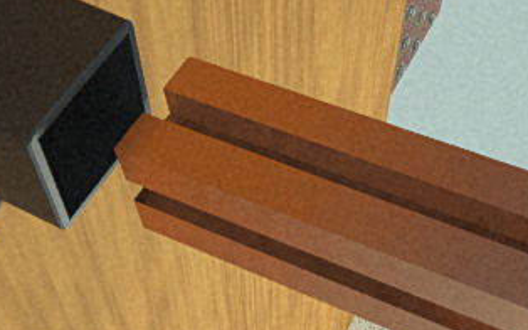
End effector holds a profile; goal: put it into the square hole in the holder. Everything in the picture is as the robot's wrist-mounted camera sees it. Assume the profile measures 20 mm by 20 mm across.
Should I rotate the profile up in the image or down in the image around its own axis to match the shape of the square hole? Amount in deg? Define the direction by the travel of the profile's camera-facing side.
Down, 2 degrees
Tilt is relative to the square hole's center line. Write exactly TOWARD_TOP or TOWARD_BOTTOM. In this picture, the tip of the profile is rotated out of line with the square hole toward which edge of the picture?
TOWARD_BOTTOM
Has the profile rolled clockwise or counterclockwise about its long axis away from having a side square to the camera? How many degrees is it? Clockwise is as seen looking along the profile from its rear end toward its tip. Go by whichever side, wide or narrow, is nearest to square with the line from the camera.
Clockwise, 32 degrees
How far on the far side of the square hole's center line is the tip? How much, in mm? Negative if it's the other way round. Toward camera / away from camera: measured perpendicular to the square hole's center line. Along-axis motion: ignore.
8.0
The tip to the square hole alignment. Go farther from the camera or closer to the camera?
Closer
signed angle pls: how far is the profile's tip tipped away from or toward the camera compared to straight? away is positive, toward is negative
+6°
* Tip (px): (165, 142)
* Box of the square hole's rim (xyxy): [37, 32, 147, 220]
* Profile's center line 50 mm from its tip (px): (467, 256)
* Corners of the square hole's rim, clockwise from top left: (128, 32), (147, 120), (69, 220), (37, 139)
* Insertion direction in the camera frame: [-0.90, -0.38, 0.23]
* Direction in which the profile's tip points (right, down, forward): [-0.90, -0.31, 0.31]
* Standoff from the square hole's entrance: 7.4 mm
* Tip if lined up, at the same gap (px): (140, 147)
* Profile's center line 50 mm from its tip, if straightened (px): (463, 275)
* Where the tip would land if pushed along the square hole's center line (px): (125, 125)
